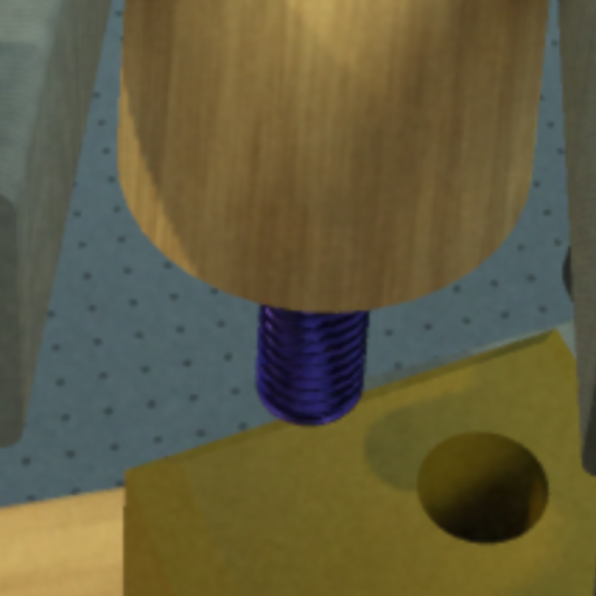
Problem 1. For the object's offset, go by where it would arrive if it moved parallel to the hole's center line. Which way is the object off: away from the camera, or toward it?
toward
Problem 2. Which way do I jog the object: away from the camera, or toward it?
away
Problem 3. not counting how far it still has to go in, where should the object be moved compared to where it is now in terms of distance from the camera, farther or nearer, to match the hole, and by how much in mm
farther, 0.8 mm
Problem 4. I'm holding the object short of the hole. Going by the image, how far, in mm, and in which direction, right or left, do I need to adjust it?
10.2 mm, right
